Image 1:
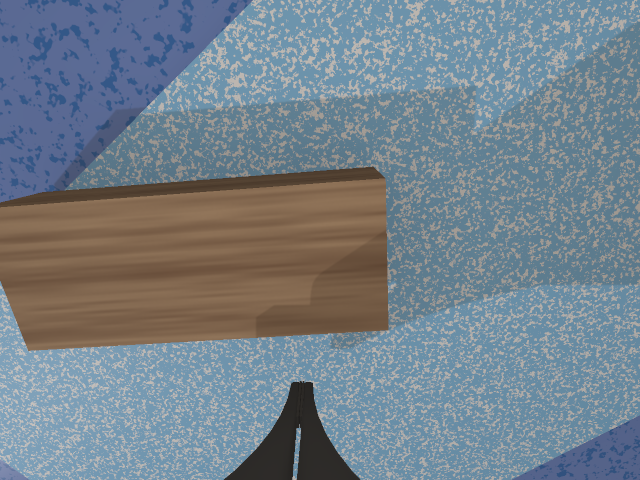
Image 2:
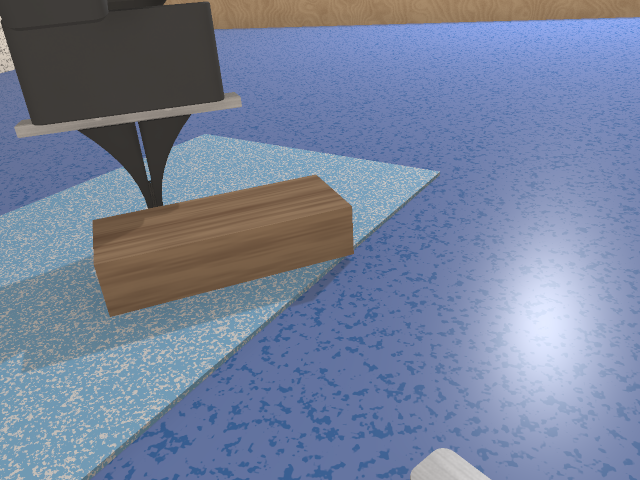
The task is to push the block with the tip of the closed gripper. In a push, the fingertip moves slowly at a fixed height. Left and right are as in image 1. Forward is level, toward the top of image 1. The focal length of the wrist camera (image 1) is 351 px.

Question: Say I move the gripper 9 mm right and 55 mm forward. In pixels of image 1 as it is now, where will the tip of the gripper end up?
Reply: (327, 253)

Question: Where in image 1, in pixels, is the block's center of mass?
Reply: (204, 256)

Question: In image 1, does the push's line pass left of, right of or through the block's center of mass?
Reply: Right of it

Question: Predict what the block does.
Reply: It slides, and turns counterclockwise by about 20° (seen from above).

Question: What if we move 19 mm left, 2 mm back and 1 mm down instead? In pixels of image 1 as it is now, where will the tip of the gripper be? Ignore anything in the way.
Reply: (254, 389)

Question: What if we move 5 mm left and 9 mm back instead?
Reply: (290, 406)
